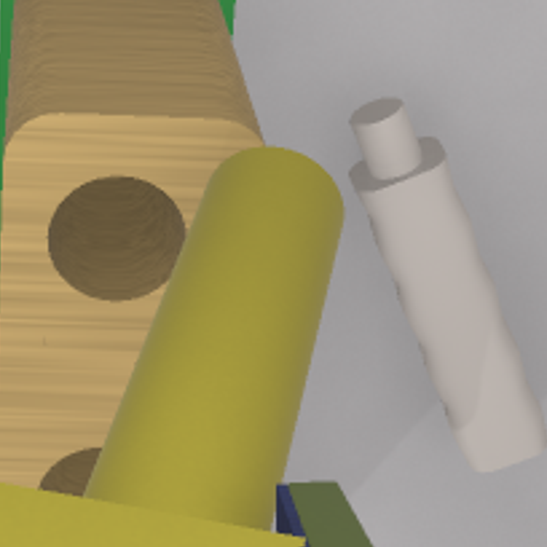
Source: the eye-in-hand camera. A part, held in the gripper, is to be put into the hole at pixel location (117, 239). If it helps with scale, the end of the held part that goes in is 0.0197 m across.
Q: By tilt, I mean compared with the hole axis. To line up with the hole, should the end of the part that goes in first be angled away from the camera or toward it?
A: away
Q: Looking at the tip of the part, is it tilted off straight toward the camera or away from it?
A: Toward
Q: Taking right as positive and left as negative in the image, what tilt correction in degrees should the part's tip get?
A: -17°
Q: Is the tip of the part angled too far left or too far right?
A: Too far right
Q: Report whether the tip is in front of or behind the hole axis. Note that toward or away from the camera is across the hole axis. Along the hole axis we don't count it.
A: In front
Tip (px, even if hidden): (275, 203)
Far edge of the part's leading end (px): (284, 254)
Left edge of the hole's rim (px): (49, 252)
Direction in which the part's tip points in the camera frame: [0.26, -0.45, 0.86]
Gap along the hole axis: 3.3 mm
